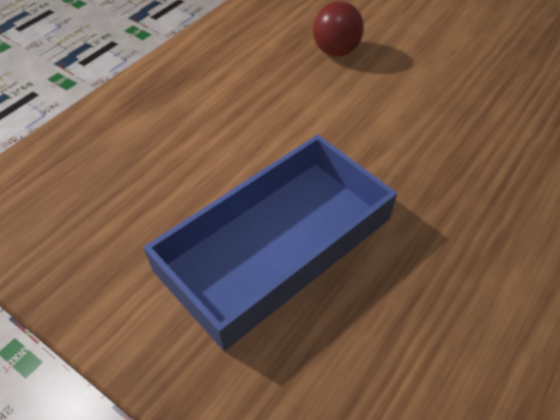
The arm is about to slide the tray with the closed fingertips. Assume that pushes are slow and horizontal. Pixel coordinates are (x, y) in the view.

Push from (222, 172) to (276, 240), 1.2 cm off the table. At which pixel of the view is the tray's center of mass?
(275, 236)

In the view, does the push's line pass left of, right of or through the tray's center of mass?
Through it

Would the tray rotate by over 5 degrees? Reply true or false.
false
